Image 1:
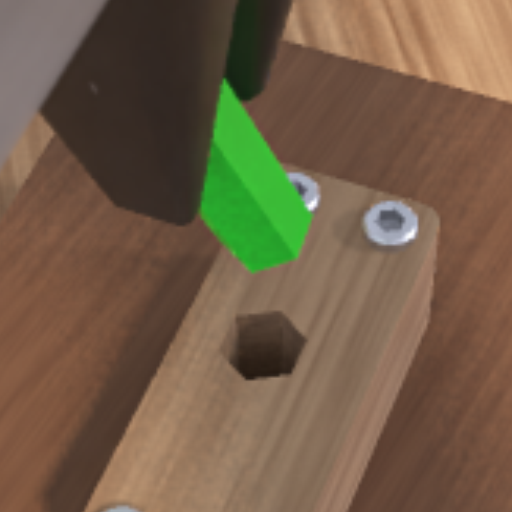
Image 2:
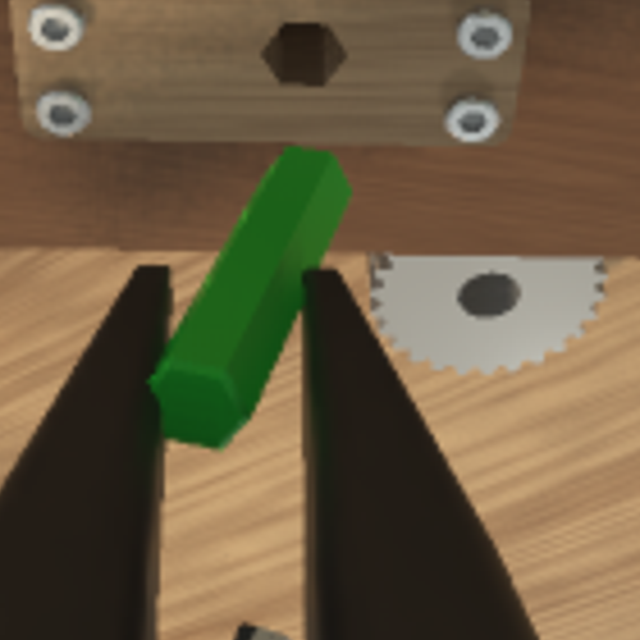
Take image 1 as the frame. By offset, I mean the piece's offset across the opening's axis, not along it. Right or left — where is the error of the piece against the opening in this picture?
Right
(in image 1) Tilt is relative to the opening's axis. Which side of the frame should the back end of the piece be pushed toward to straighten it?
Right
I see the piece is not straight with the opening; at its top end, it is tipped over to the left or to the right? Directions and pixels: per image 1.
It is tipped to the left.
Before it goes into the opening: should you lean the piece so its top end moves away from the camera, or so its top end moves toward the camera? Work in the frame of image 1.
away
